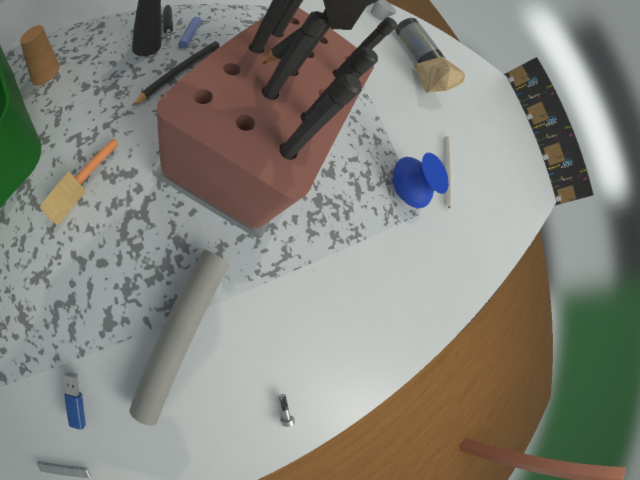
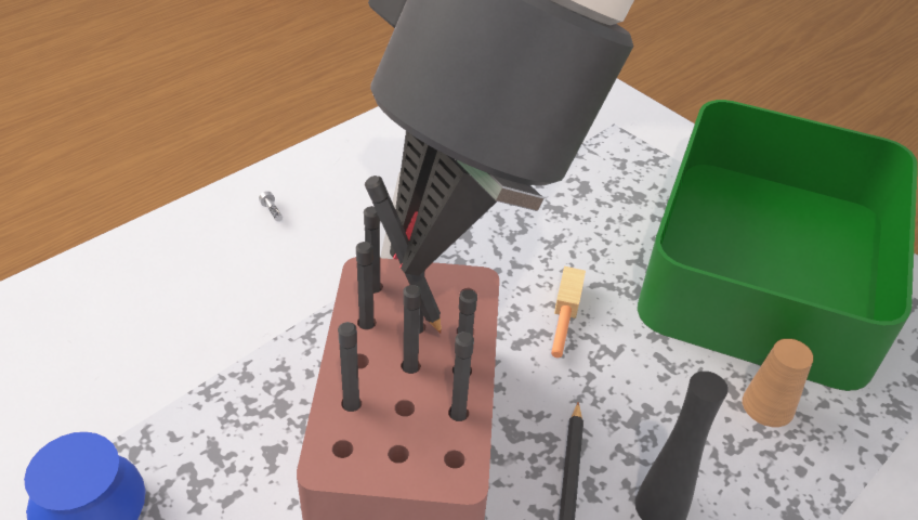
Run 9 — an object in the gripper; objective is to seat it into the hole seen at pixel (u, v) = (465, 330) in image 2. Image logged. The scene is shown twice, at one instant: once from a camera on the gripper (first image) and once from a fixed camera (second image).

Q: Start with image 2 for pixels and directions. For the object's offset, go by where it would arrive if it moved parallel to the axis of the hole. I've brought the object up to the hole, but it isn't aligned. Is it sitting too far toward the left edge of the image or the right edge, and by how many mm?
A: The left edge, 11.3 mm
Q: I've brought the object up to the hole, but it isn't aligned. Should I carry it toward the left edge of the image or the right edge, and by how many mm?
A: The right edge, 11.3 mm
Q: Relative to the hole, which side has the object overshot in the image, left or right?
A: Left
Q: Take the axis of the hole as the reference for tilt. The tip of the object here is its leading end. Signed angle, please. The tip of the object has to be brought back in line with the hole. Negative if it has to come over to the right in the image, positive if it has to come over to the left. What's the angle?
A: 19°
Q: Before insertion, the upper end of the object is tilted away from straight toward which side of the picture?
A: Left
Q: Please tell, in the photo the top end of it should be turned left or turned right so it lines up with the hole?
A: right
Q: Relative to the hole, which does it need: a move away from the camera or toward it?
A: away
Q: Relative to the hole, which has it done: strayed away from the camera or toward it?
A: toward
